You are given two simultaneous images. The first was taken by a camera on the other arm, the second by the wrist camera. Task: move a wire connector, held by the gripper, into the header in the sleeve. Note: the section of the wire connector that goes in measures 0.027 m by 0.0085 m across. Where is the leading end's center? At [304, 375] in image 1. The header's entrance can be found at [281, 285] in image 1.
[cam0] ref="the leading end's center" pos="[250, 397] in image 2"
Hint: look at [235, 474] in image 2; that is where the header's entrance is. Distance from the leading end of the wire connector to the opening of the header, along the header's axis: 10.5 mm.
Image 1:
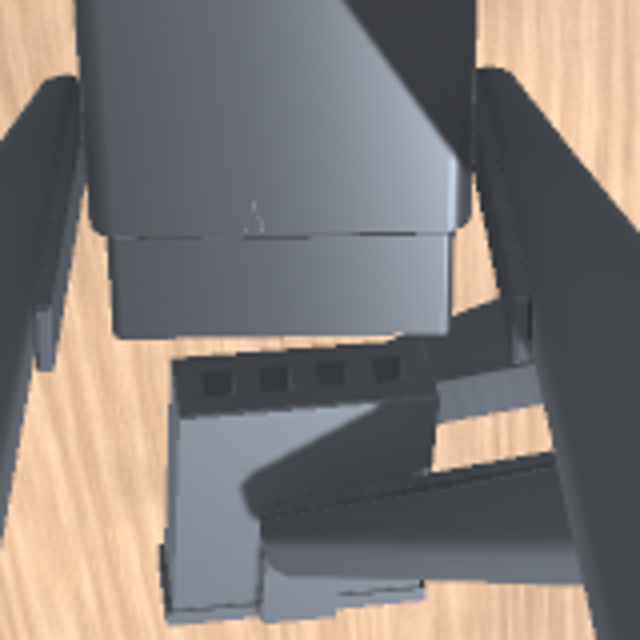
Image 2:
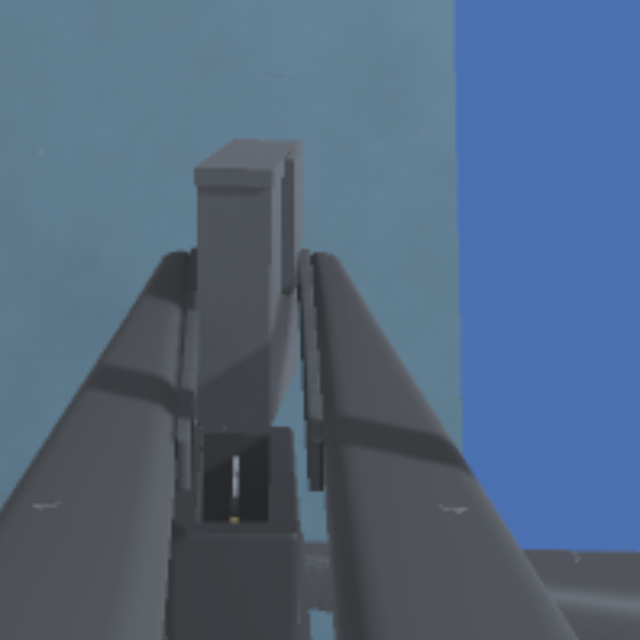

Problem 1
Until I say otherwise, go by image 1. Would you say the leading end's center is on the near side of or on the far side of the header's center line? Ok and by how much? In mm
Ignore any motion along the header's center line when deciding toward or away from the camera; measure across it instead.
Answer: near side, 2 mm

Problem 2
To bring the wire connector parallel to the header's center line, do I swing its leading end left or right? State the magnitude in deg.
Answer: left, 4°

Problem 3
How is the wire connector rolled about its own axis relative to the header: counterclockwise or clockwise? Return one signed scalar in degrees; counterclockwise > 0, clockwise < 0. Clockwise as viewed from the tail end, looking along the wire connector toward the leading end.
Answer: -8

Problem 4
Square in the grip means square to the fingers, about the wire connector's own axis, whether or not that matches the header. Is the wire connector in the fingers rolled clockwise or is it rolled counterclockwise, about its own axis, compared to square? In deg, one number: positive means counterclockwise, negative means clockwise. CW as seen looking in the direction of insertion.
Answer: -8
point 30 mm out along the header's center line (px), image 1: [285, 499]
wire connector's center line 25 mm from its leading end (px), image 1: [292, 548]
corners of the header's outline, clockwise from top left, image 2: [202, 433], [269, 434], [272, 522], [195, 521]
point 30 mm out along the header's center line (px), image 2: [237, 234]
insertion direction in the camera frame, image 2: [-0.01, 1.00, 0.05]
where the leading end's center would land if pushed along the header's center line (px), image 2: [249, 482]
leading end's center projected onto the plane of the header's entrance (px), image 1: [303, 297]

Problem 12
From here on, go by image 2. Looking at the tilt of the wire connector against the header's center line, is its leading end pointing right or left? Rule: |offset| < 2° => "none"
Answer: none

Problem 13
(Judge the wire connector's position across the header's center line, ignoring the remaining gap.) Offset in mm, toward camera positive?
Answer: 2 mm

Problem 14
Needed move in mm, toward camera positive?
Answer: -2 mm
